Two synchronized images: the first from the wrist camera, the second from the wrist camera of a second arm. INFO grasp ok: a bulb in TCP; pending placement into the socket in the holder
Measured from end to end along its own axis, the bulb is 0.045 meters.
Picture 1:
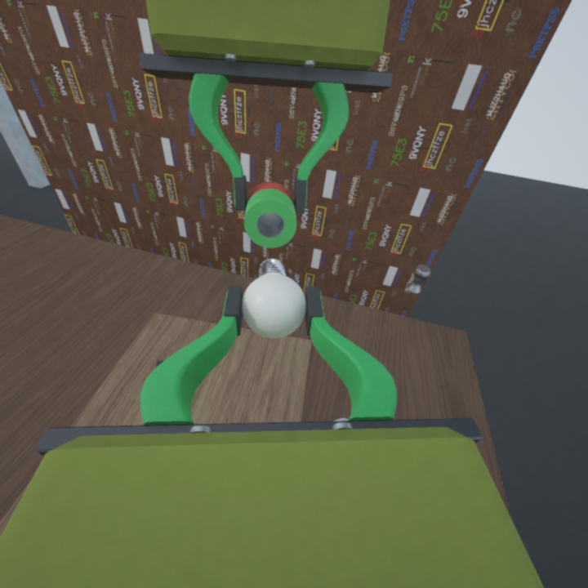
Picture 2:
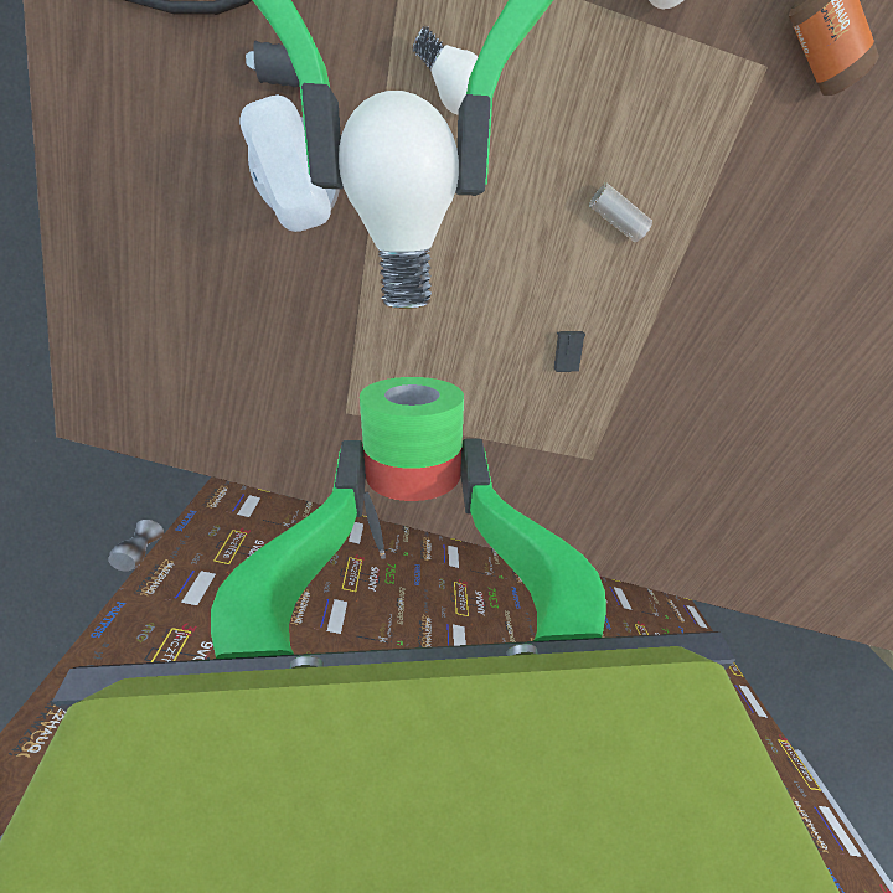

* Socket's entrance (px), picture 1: [270, 225]
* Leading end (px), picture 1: [272, 269]
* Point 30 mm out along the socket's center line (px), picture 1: [270, 255]
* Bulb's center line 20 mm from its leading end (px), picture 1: [273, 291]
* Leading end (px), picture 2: [407, 302]
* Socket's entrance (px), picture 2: [412, 394]
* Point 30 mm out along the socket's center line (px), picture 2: [410, 276]
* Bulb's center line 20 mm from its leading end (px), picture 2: [402, 220]
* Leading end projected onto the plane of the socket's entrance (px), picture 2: [408, 377]
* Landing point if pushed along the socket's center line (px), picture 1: [272, 247]
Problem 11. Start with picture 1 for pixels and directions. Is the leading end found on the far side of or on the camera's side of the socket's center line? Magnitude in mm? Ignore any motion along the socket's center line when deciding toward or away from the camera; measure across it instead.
14.0 mm to the far side
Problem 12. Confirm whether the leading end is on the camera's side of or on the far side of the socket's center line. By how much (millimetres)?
14.0 mm to the far side
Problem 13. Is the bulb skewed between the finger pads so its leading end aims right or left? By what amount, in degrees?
2.5 deg left
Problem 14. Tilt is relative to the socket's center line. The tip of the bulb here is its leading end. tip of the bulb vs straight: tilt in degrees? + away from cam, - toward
+4.6°
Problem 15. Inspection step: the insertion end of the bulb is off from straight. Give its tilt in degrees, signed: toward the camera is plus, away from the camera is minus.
-4.6°
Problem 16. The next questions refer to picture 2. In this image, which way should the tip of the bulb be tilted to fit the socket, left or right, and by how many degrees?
Left, 1.9 degrees
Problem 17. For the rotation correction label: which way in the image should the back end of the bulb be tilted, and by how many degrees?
Right, 1.9°
